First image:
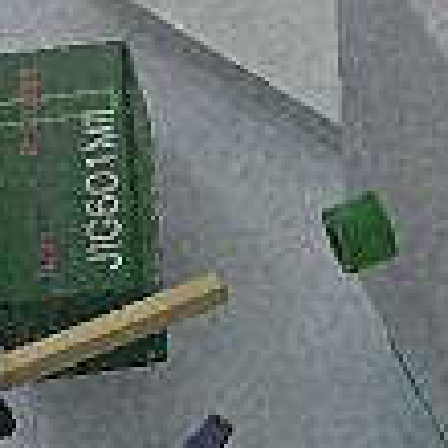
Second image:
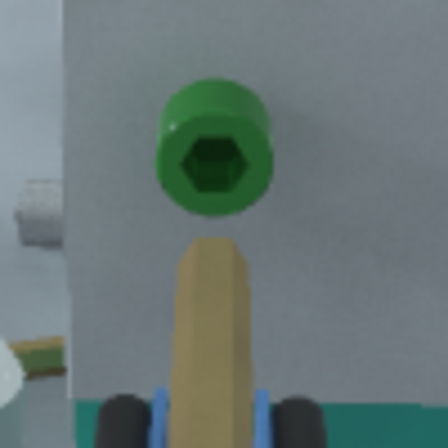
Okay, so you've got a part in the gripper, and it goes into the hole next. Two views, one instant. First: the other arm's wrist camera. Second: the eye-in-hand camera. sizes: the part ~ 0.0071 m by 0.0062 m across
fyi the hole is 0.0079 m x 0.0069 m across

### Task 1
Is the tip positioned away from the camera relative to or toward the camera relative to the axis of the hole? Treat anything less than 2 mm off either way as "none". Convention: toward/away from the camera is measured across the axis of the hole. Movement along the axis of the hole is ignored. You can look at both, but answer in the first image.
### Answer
none
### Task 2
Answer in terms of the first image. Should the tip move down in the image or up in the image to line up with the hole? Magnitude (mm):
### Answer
0 mm
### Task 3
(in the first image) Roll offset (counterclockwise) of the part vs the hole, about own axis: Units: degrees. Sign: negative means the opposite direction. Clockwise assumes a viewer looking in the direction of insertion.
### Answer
0
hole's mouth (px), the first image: (335, 242)
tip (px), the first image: (223, 286)
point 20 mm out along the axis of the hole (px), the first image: (237, 281)
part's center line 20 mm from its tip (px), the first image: (120, 327)
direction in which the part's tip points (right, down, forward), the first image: [0.90, -0.37, 0.21]
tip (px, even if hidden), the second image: (213, 262)
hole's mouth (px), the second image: (214, 165)
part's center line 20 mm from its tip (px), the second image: (211, 372)
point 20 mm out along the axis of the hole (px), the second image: (213, 249)
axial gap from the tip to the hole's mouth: 23 mm
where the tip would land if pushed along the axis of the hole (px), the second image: (214, 165)
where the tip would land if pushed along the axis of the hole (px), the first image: (335, 242)
